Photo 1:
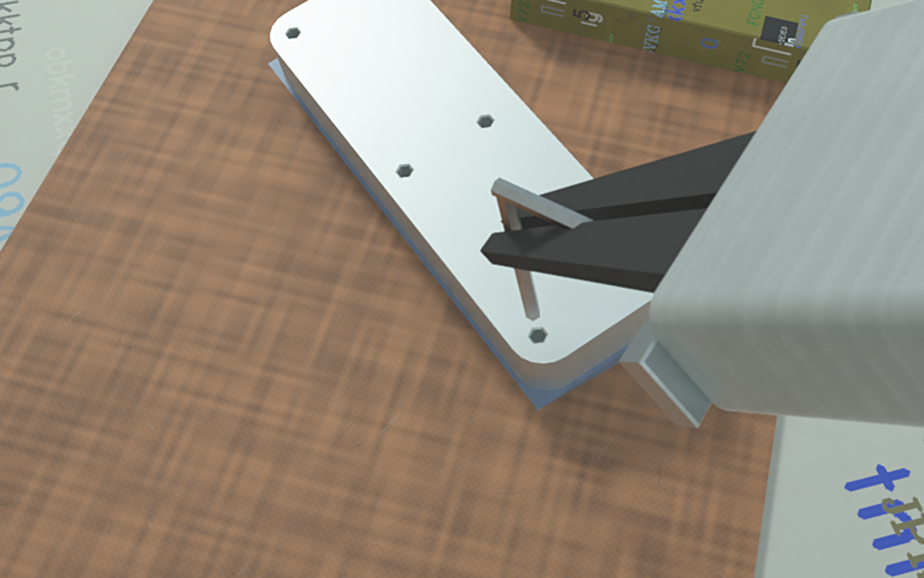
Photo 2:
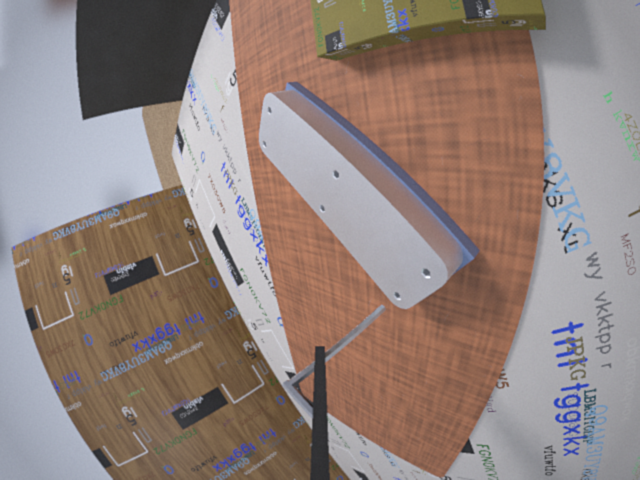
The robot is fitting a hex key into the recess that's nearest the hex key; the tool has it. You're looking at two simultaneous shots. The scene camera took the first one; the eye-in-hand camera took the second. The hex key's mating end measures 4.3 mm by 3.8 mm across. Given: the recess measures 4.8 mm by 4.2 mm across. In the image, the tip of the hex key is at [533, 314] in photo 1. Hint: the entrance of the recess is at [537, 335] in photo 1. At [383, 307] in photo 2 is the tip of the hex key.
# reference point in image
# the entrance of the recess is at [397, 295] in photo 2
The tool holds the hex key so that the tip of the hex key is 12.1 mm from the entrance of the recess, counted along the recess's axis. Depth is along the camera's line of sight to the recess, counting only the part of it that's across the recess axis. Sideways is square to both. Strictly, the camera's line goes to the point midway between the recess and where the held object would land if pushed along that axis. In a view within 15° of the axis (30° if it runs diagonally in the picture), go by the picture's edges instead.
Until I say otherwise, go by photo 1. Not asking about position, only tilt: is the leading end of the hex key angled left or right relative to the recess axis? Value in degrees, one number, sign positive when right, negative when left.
2
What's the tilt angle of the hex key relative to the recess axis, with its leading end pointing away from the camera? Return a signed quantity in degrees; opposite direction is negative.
3
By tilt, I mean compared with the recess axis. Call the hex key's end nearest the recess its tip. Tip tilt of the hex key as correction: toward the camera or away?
As correction, the tip should be tilted 3° toward the camera.
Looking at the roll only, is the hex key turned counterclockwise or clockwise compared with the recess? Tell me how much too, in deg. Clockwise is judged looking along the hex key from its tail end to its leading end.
24 degrees counterclockwise
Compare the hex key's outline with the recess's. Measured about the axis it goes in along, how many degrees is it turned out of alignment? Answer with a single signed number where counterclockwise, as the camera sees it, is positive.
+24 degrees
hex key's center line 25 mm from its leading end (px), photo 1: [523, 272]
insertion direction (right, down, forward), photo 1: [0.12, 0.49, 0.87]
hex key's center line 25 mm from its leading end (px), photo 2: [351, 335]
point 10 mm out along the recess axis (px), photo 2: [386, 305]
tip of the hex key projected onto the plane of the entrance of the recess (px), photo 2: [396, 295]
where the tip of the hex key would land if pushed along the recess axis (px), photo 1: [536, 334]
